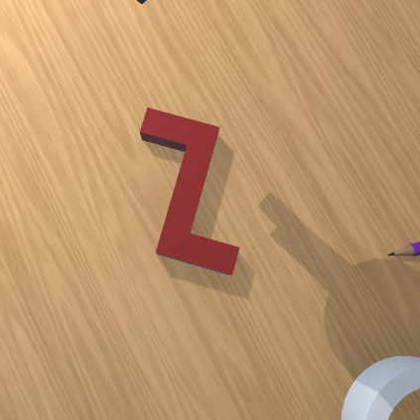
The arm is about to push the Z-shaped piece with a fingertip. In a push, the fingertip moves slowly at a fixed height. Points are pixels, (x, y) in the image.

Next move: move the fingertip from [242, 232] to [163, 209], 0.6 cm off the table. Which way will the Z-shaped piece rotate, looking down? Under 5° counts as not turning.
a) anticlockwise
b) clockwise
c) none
b

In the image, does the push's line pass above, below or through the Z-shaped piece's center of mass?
Below it

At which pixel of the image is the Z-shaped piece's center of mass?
[188, 191]

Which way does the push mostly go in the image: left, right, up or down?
left
